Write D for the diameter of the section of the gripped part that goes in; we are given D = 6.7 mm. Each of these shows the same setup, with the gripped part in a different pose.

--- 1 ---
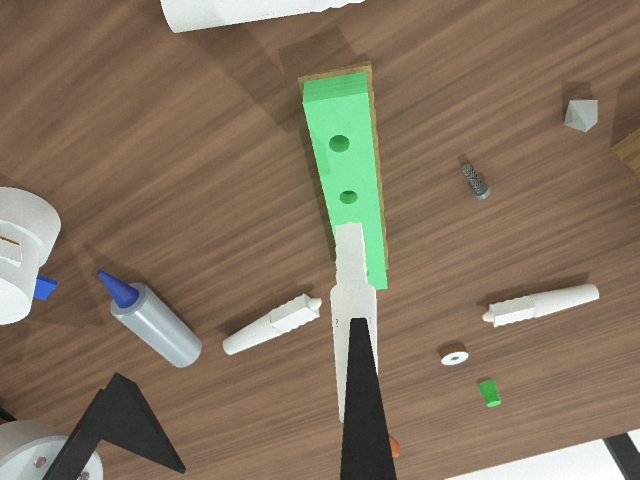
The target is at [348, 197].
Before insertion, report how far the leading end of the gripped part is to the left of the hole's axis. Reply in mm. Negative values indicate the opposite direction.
0.0

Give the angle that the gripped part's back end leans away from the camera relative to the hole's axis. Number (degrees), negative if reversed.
0

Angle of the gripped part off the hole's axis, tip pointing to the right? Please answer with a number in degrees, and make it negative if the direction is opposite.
0

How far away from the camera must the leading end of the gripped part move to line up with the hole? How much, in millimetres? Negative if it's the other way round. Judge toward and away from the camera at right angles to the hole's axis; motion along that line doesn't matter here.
0.0

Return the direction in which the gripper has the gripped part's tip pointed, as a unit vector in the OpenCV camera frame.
[0.02, -0.75, 0.66]

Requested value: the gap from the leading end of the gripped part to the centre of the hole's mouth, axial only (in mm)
15.6 mm

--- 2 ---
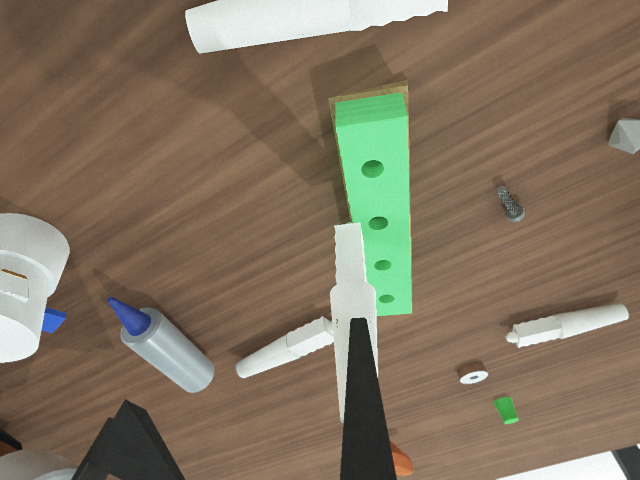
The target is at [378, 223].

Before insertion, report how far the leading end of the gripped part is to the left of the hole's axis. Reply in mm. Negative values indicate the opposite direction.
11.3

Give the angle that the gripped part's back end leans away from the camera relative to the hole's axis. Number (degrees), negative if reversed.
0

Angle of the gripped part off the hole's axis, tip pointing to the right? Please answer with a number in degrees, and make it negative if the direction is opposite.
0

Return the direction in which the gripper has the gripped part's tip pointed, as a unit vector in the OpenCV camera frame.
[0.01, -0.75, 0.66]

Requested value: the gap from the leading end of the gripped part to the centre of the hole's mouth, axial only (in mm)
0.2 mm

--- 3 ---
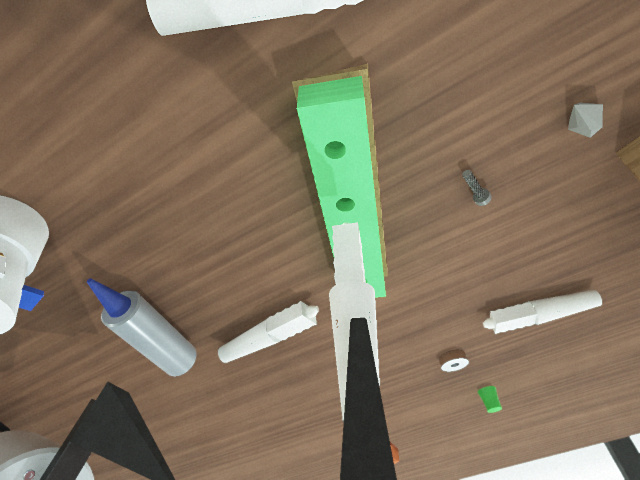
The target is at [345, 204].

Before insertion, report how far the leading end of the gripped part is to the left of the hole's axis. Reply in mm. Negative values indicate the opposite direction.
-0.1

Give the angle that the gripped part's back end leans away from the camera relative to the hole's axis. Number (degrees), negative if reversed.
0

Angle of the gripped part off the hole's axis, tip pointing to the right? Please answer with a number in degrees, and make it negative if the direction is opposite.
-2

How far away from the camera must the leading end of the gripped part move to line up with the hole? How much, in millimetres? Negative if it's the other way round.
-1.8

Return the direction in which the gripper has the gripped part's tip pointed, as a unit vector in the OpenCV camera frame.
[-0.01, -0.75, 0.66]

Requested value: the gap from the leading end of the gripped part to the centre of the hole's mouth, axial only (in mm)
9.5 mm

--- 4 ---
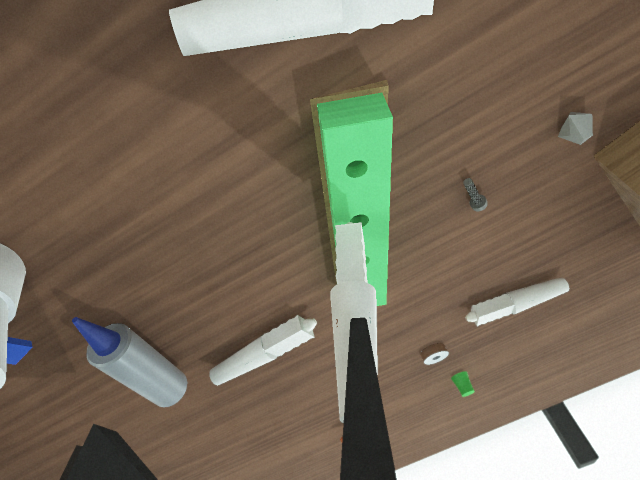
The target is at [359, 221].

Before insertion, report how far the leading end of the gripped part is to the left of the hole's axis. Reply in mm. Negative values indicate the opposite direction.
3.9

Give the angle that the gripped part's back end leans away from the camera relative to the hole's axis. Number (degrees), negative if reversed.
-3

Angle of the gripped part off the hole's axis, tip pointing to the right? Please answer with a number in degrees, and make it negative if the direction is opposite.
8

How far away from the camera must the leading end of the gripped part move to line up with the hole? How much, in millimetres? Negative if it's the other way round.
1.2

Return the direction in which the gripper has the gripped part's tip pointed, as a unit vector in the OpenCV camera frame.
[0.02, -0.75, 0.66]

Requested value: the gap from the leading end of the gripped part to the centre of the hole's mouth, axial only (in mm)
1.6 mm

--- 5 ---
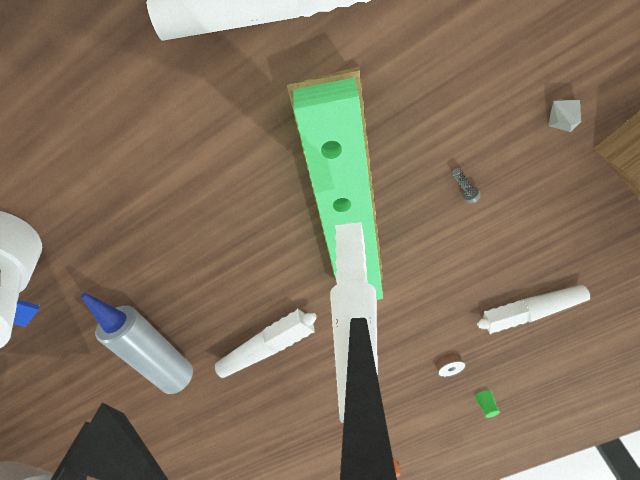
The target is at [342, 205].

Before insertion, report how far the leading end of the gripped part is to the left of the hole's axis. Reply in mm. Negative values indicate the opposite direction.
-2.1

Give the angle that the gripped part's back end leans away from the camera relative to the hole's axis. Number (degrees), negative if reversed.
3

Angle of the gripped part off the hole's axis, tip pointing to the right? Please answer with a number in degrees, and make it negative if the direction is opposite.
4

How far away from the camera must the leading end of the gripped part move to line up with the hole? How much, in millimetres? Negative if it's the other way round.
-0.4

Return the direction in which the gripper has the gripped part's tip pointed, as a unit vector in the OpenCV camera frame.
[0.02, -0.75, 0.66]

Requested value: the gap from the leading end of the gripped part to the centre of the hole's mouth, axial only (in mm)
11.7 mm
